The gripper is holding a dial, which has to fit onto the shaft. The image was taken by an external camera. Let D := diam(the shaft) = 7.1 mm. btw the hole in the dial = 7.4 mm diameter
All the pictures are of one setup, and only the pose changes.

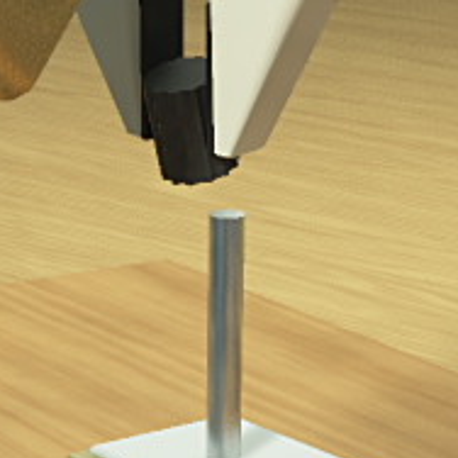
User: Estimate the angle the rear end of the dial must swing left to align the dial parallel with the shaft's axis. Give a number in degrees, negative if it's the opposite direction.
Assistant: -11
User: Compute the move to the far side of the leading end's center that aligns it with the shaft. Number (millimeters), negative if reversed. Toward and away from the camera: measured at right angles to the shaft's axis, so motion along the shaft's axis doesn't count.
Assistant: -4.0
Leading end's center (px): (200, 166)

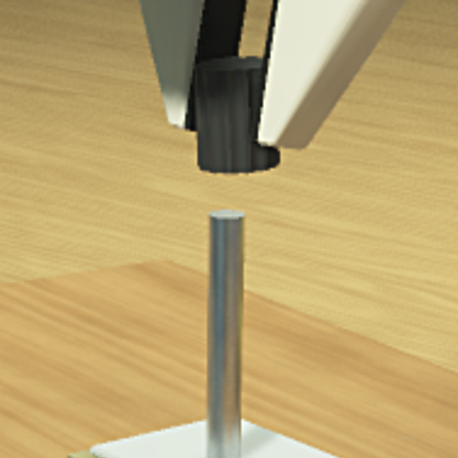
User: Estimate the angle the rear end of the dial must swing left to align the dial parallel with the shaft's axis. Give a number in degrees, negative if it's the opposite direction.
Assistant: -3
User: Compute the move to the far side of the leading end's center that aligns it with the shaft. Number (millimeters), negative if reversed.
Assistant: 1.0
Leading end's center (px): (238, 165)

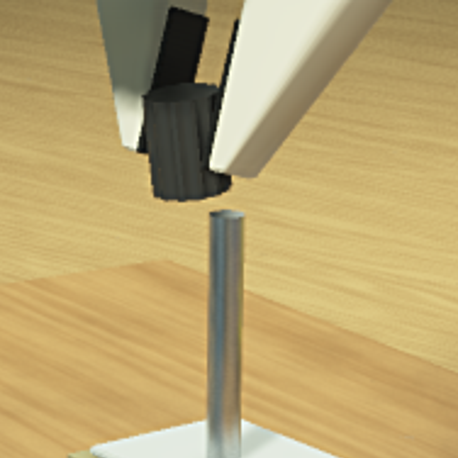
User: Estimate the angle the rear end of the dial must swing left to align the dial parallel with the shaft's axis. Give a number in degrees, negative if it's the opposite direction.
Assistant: -6
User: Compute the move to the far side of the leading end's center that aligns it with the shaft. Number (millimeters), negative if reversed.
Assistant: -7.5
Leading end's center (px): (192, 190)

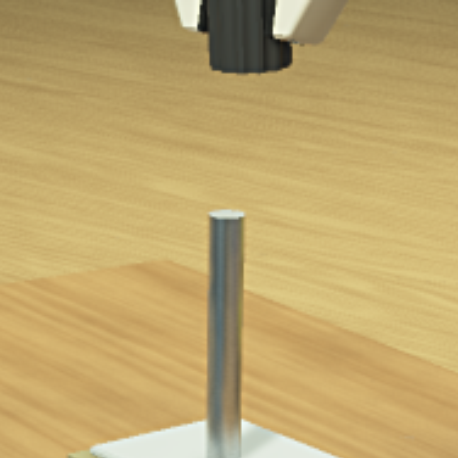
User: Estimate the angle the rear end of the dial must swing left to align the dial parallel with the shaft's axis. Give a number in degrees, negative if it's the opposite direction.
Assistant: -3
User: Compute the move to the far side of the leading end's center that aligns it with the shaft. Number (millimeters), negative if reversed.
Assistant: -2.1
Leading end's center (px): (250, 64)

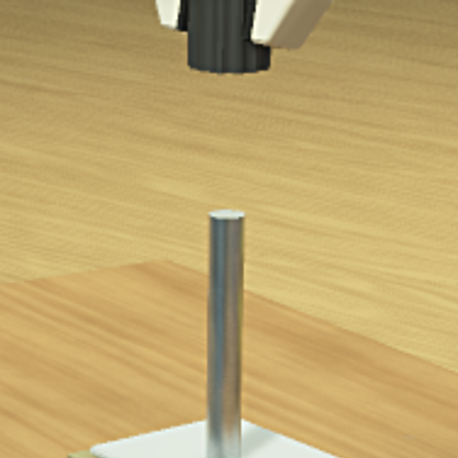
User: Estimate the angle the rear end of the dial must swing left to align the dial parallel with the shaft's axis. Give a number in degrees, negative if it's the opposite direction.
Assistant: 0
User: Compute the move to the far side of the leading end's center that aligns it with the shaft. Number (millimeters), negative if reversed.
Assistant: 0.0
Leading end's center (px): (229, 66)

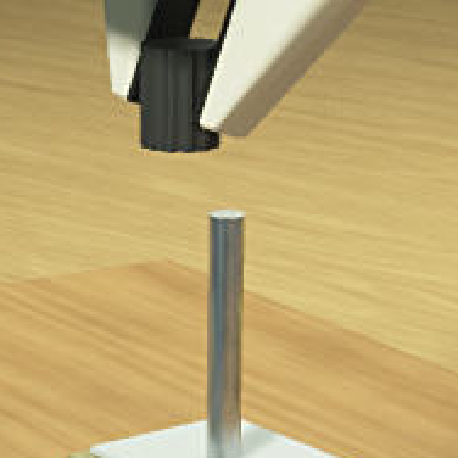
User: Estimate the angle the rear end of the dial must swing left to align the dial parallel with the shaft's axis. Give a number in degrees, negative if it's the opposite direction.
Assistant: 0
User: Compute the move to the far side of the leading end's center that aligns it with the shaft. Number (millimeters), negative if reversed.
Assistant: -5.7
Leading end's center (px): (180, 145)

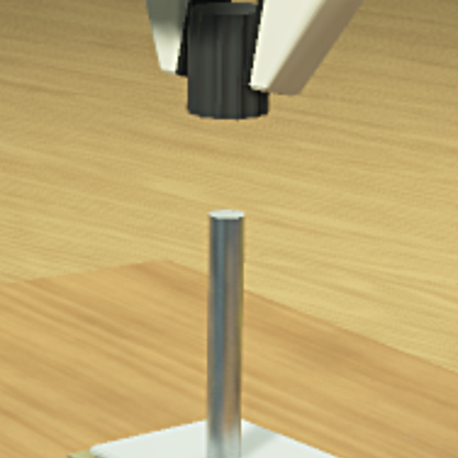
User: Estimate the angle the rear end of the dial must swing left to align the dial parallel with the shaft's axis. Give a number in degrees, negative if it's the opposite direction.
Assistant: 0
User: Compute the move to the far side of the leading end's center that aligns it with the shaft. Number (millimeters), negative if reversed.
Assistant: -0.1
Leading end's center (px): (228, 111)
